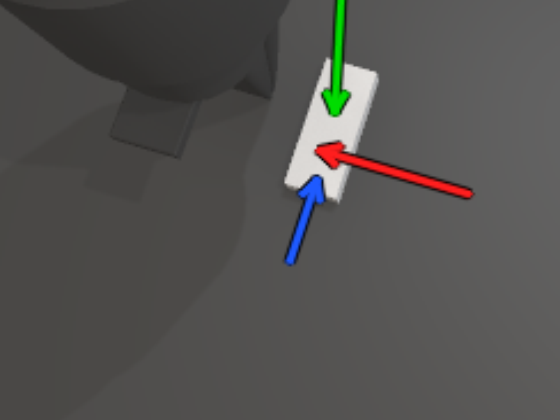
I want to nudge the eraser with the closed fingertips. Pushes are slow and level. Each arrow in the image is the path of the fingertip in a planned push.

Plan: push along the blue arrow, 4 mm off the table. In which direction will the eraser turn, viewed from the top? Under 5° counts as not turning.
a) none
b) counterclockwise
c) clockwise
a
